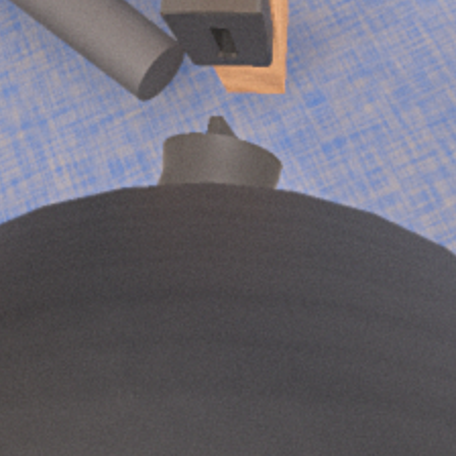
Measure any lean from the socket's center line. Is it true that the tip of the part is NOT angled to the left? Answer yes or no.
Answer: yes
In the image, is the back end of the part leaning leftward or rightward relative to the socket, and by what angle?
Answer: Leftward, 5°
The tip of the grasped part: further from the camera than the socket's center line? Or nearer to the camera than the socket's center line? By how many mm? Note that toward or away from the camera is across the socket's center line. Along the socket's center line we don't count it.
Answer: 0 mm
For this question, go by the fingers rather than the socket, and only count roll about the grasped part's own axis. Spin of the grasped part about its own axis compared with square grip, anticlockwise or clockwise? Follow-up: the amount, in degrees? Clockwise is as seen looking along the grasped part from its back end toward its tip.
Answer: Anticlockwise, 18°
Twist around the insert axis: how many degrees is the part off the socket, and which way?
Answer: 9°, counterclockwise
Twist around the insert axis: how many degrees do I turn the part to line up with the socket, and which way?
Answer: 9°, clockwise
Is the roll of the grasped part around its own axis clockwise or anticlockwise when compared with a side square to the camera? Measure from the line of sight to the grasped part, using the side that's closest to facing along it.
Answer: Anticlockwise
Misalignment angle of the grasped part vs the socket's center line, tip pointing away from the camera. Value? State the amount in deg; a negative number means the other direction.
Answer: 11
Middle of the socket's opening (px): [222, 44]
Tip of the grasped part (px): [227, 131]
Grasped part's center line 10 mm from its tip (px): [219, 182]
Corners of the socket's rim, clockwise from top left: [207, 29], [224, 29], [235, 56], [220, 56]
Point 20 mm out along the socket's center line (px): [215, 144]
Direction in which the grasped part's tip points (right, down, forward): [0.15, -0.90, 0.41]
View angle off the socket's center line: 71°
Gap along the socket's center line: 17 mm
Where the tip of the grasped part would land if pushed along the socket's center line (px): [232, 44]
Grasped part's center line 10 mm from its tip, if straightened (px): [223, 184]
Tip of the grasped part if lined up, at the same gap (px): [216, 130]
